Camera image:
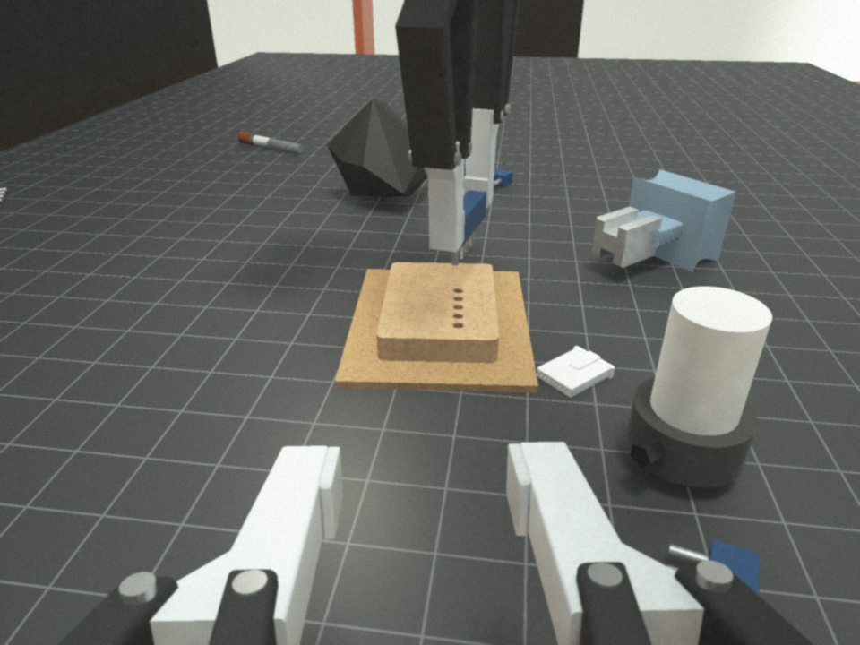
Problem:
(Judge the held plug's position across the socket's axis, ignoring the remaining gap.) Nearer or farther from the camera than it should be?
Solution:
farther
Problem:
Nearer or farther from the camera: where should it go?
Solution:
nearer
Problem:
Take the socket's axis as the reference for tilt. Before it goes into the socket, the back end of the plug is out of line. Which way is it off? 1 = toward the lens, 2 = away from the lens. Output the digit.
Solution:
2
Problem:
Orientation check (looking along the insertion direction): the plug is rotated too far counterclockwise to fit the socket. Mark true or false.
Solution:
False
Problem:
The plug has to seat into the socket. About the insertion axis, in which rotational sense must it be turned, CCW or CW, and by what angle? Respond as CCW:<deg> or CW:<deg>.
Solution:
CCW:15.6
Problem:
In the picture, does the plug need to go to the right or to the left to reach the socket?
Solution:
It needs to go to the left.
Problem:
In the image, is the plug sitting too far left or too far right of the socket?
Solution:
Right
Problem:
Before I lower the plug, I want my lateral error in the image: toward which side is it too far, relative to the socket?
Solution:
The right.
